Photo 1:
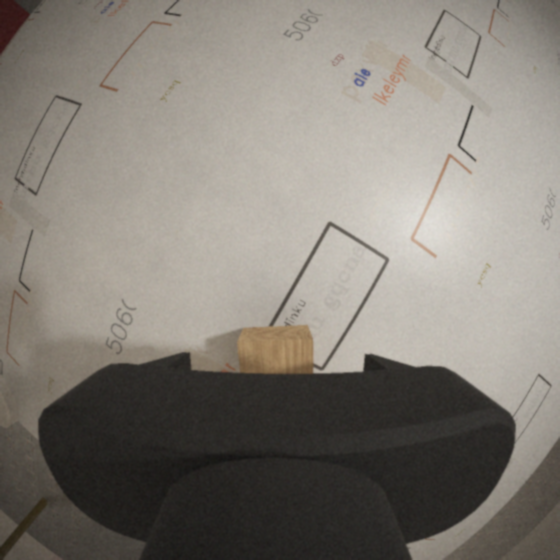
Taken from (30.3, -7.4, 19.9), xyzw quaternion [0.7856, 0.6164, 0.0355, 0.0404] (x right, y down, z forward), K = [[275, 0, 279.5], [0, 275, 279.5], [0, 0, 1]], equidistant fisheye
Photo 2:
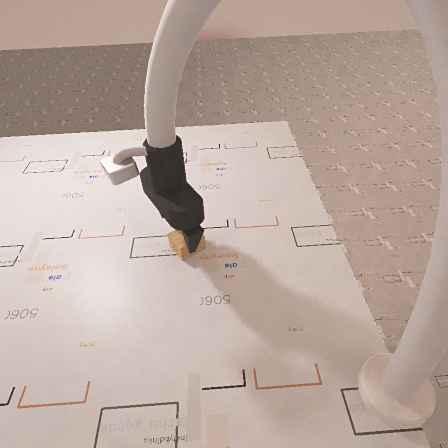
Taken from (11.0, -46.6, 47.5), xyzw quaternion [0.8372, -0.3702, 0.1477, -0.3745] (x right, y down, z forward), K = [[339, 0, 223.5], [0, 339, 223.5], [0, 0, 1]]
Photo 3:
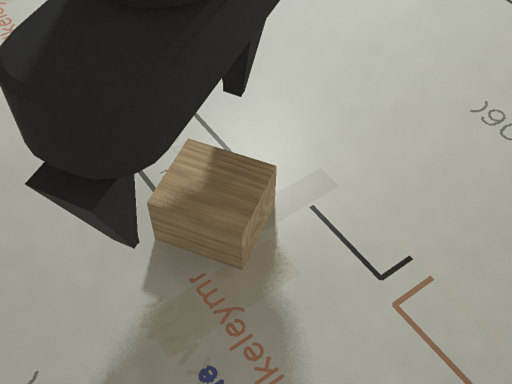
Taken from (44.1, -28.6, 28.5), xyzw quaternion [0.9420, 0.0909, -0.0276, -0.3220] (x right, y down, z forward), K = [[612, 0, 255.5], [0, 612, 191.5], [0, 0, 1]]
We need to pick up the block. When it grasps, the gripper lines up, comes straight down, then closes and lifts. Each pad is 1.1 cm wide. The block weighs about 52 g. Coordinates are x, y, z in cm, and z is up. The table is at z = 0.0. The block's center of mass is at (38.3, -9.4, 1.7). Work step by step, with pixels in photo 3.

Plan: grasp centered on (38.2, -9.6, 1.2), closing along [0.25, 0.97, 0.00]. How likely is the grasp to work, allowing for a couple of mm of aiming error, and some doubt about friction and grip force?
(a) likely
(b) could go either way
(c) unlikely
Open fingertips: (163, 288) and (254, 145)
Their height above the table: 1.2 cm
Way in: clear.
The fingers overlap it by 2.2 cm from their tips.
Width at the pads: 4.8 cm
Once gripped, the pads press on it head-on.
Weight: about 52 g
Center of mass: (214, 203), 0.1 cm horizontally from the middle of where it's gripped
The pads can hold that.
Answer: a
